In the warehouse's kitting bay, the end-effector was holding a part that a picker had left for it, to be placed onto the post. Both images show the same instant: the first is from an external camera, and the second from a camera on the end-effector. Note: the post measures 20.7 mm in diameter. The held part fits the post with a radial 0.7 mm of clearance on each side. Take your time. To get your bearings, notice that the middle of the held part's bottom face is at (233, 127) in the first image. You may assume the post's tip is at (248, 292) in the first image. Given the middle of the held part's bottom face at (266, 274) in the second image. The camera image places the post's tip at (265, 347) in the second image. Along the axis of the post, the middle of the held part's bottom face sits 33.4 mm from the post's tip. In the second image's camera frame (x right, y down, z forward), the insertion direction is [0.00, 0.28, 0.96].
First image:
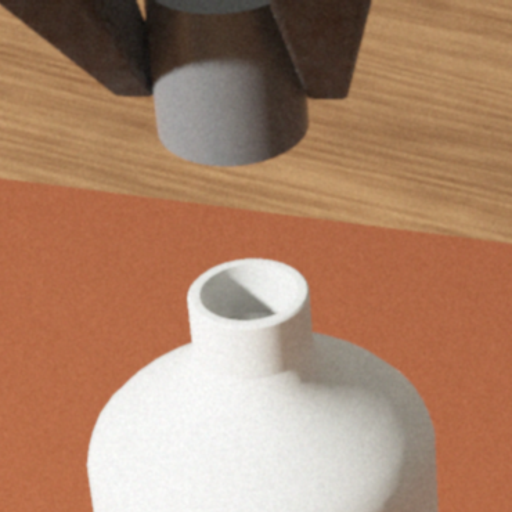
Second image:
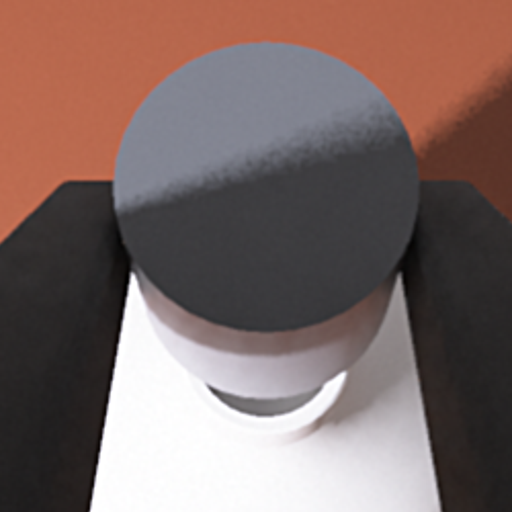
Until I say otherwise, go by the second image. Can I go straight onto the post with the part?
Yes. It's lined up and straight, so guide it straight on.
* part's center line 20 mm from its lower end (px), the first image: (224, 20)
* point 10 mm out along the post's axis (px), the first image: (244, 244)
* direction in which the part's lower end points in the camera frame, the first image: [-0.02, 0.80, 0.60]
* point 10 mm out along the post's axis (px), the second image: (265, 327)
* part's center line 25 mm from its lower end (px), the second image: (266, 195)
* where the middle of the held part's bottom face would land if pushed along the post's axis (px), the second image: (266, 348)
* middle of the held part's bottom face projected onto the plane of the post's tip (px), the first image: (249, 292)
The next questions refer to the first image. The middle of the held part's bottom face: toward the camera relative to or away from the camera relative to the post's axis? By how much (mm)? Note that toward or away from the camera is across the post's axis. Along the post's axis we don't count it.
toward, 0.1 mm
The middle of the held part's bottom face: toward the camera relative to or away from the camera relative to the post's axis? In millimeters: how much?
toward, 0.1 mm
